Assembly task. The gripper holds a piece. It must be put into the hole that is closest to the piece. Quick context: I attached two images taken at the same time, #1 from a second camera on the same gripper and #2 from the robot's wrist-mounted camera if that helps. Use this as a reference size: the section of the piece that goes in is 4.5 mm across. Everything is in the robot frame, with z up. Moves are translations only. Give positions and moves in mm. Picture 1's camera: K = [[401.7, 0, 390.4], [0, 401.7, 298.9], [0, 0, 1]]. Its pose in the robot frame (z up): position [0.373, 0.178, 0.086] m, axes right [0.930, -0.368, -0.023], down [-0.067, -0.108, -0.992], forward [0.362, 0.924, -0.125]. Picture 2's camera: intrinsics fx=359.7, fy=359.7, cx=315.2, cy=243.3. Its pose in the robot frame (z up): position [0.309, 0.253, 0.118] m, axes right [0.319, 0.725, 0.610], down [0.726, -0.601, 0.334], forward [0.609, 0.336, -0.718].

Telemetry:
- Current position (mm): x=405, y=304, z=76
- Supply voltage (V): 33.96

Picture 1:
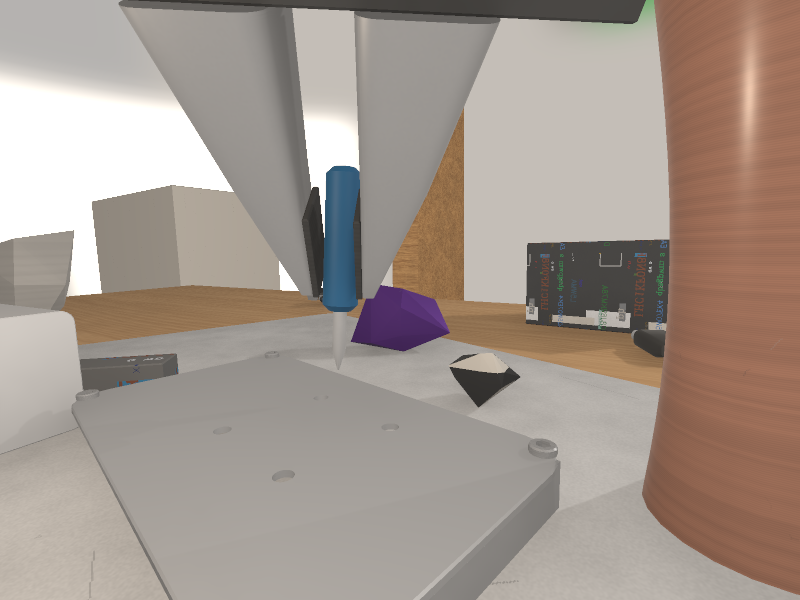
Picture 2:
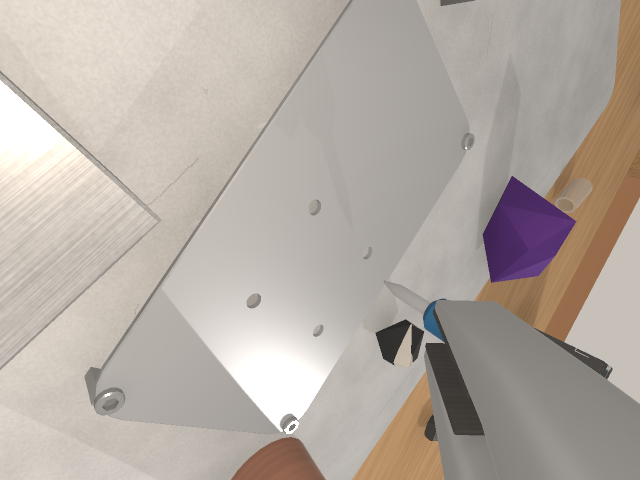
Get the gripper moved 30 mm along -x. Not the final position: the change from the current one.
x=-30, y=0, z=0
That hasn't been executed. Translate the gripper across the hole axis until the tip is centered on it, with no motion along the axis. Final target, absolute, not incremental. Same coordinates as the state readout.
x=400, y=308, z=76
